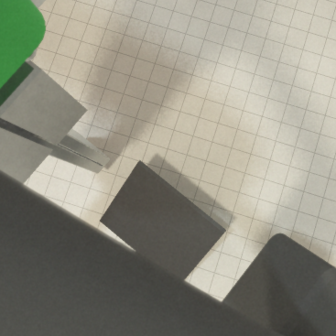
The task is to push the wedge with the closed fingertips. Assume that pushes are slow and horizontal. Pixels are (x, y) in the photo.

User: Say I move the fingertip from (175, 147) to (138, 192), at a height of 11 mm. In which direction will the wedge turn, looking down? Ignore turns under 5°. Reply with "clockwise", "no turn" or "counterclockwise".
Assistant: counterclockwise
